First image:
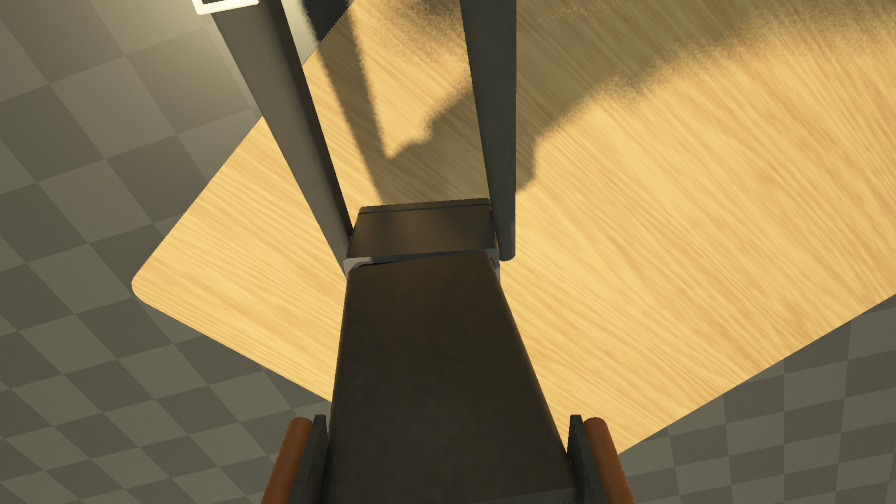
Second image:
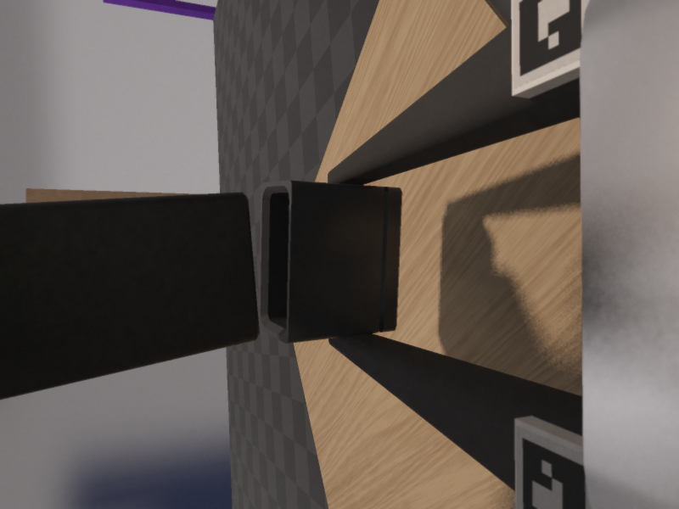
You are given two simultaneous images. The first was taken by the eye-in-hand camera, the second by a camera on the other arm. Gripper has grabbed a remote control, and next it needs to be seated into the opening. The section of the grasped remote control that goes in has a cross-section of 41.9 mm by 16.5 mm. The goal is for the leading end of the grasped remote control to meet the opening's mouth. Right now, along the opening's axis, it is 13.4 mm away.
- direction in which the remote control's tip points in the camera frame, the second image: [0.82, -0.12, 0.56]
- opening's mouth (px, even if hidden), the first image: [424, 286]
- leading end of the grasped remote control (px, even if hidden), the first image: [421, 282]
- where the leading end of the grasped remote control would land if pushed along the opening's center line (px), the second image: [286, 264]
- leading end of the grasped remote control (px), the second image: [243, 265]
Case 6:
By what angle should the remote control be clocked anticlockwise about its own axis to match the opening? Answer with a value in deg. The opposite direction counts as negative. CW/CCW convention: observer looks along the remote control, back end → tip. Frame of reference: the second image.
-1
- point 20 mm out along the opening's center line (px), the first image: [422, 321]
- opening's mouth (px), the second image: [273, 259]
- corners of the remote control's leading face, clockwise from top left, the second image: [228, 198], [248, 196], [259, 335], [240, 327]
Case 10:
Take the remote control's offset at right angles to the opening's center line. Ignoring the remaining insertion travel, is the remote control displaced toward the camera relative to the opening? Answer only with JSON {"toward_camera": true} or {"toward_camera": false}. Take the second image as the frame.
{"toward_camera": true}
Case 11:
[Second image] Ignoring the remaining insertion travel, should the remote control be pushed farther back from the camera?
Yes.
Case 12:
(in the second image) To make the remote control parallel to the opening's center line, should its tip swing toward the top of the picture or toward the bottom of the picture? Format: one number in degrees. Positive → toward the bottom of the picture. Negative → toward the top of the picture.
6
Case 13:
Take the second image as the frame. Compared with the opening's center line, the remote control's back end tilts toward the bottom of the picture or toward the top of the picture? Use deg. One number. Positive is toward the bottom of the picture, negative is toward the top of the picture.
6
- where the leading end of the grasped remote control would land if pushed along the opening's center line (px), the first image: [422, 260]
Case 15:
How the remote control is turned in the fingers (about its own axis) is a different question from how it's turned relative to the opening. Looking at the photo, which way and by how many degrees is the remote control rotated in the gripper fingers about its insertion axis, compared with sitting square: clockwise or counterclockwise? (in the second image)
counterclockwise, 6°
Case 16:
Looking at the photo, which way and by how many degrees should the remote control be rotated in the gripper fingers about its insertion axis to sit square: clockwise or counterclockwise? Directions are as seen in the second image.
clockwise, 6°
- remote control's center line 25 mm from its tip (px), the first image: [426, 324]
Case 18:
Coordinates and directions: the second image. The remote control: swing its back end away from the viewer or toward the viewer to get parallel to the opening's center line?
away
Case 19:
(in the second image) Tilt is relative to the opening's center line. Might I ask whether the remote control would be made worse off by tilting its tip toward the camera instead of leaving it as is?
No
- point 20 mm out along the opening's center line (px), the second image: [211, 261]
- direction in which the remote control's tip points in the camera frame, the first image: [-0.10, -0.40, 0.91]
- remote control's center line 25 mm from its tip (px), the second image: [155, 277]
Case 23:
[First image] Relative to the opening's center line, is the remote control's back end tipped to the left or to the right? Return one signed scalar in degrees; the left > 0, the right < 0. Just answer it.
-5
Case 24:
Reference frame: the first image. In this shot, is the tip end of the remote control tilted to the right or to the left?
It's tilted to the left.
